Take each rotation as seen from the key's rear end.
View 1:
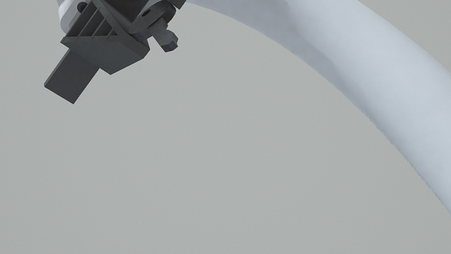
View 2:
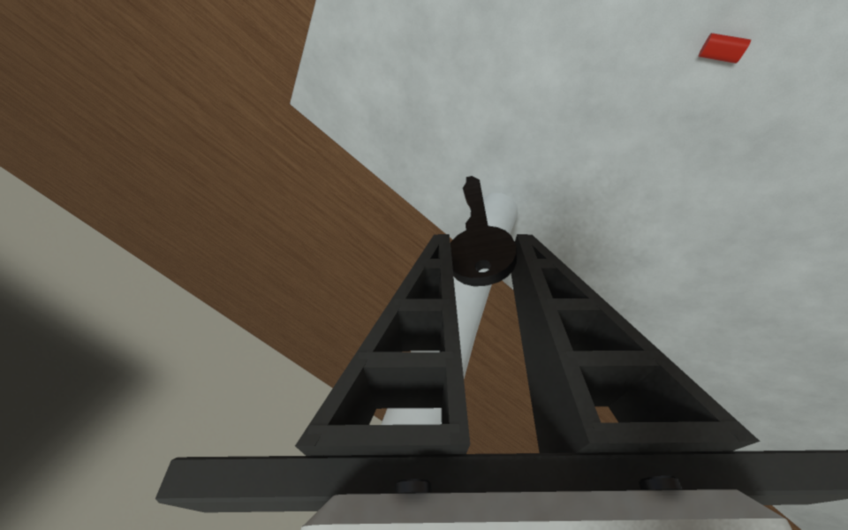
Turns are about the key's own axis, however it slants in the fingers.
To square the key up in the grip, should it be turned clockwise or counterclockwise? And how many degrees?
Clockwise, 15°
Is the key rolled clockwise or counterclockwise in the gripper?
Counterclockwise
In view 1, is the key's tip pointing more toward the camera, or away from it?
Toward
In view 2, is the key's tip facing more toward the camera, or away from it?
Away
